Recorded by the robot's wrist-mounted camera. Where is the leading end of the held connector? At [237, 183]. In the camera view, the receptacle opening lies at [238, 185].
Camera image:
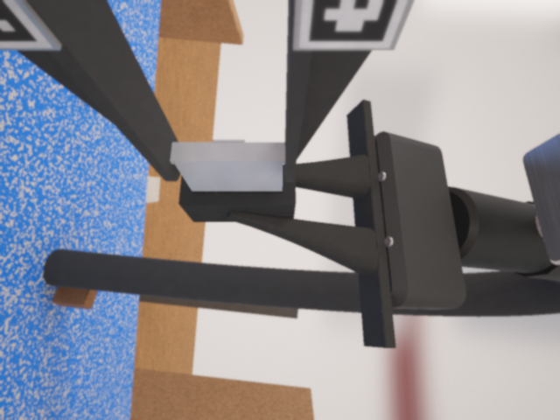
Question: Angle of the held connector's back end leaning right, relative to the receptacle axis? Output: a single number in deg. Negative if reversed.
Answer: 0

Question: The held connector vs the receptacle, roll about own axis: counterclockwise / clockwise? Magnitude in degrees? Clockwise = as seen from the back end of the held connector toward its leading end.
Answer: 0°

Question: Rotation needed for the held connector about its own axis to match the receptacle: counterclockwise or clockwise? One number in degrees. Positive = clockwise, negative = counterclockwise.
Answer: 0
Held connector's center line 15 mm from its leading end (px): [232, 167]
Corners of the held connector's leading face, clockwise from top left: [193, 176], [282, 176], [282, 191], [192, 191]
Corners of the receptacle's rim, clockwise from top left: [193, 177], [282, 177], [282, 193], [192, 193]
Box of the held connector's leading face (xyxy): [192, 176, 282, 191]
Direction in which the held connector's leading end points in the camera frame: [0.00, 0.33, 0.95]
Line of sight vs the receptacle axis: 24°
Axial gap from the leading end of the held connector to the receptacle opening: 1.2 mm
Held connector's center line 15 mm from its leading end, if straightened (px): [232, 167]
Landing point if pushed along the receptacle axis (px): [238, 185]
